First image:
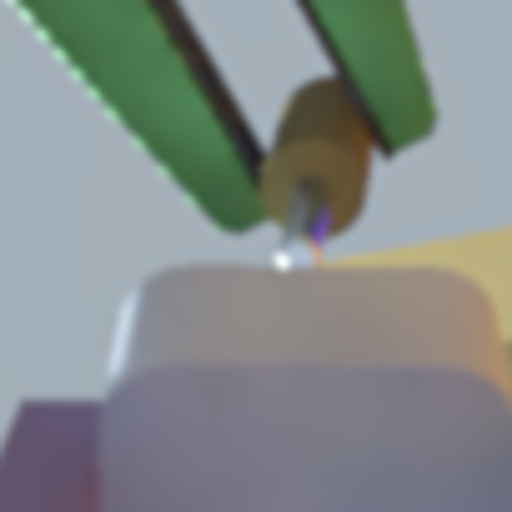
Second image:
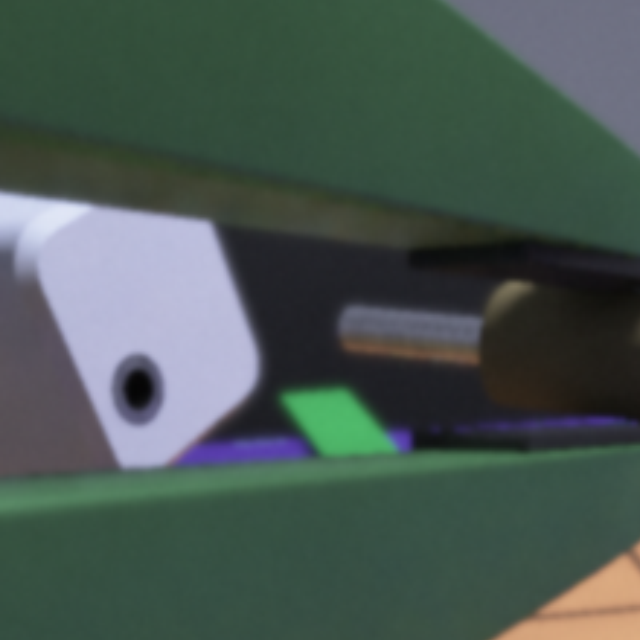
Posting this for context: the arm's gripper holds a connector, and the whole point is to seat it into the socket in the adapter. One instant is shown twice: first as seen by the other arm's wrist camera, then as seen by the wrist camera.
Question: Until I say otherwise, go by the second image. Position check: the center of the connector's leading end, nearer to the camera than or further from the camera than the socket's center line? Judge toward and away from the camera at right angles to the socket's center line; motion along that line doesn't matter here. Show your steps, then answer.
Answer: The second image: tip at (346,327), socket at (138,389)
The first image: tip at (299,258), socket at (371,348)
Let g be the gap along the axis, d the offset away from the second image's camera, and s the offset downward in the second image
s ≈ -6.4 mm
In the second image it looks 18.9 mm out along the axis: 0.71 g + 0.71 d + 0.02 s = 18.9
In the first image it looks 8.7 mm out along the axis: 0.38 g - 0.84 d + 0.39 s = 8.7
Solving: g = 27.6 mm, d = -0.8 mm
=> nearer

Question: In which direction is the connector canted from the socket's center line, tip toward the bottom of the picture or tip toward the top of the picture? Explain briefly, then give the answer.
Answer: Tip at (346,327)
20 mm back along its center line: (530,346)
If it were straight, that would be at (530,327)
The difference has a component of 18.5 px toward the bottom of the picture
At about 11.62 px/mm, that's 18.5 / 11.62 = 1.6 mm
Its tail end leans asin(1.6 / 20) = 5° that way, so its tip points toward the top of the picture
=> up
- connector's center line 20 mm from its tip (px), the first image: (315,184)
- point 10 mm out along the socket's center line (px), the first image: (368,304)
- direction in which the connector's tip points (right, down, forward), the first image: [-0.09, 0.37, -0.93]
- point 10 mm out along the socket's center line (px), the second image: (210,391)
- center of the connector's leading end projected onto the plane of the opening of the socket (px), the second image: (131,327)
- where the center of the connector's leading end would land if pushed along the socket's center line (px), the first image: (296,374)

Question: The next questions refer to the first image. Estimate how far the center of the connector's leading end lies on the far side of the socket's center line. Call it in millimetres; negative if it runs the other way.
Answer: 2.2

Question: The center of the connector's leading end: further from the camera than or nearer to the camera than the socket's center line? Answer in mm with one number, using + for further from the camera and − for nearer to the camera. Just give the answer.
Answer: 2.2
